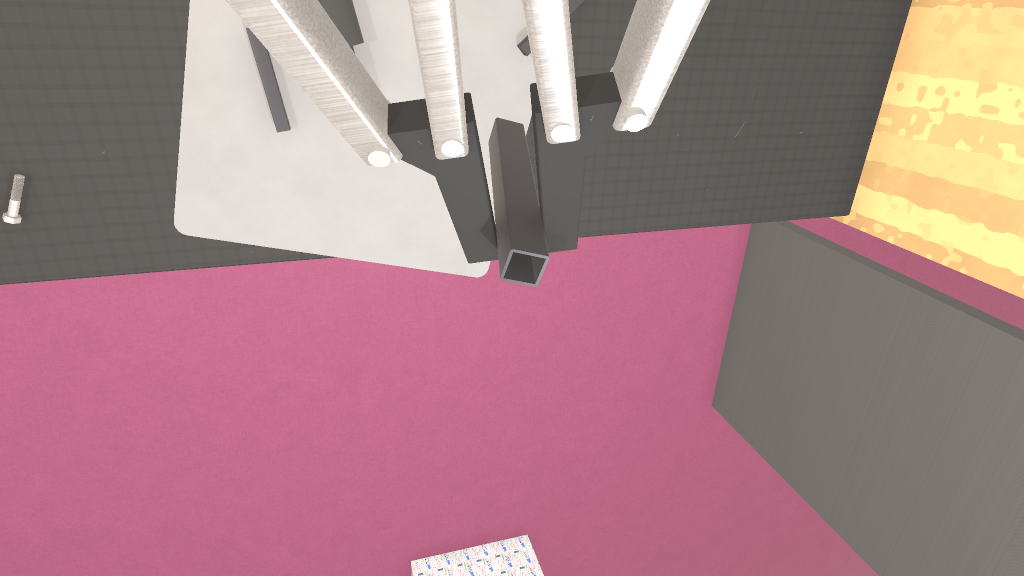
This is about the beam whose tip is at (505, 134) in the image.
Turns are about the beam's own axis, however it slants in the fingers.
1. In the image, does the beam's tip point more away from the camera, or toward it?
away

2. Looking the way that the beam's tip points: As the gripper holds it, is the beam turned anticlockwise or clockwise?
clockwise
